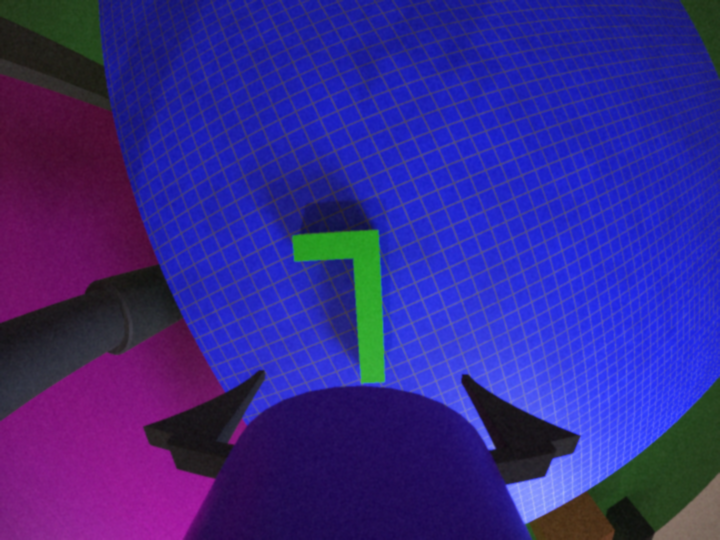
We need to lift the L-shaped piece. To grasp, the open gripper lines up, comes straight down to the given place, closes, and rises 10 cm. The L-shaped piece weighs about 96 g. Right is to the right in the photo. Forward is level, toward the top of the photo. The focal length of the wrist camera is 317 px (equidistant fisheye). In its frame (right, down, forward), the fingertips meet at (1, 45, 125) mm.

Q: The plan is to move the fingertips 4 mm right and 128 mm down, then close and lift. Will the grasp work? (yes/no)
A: no

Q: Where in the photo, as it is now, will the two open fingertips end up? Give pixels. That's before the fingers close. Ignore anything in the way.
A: (317, 300) and (420, 302)

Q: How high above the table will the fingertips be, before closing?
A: 33 mm

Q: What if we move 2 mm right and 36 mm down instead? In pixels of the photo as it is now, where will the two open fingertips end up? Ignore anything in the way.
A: (288, 343) and (445, 346)

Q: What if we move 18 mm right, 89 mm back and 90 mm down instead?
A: (334, 421) and (439, 420)

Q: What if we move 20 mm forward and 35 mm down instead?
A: (282, 307) and (445, 310)

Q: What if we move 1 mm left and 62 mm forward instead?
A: (251, 226) and (469, 229)

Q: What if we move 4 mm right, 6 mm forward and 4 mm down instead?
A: (274, 357) and (468, 360)

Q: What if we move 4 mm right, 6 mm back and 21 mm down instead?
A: (286, 366) and (456, 368)

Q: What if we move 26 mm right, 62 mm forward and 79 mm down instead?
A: (338, 222) and (469, 226)

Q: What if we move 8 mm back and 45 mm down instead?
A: (290, 349) and (437, 352)
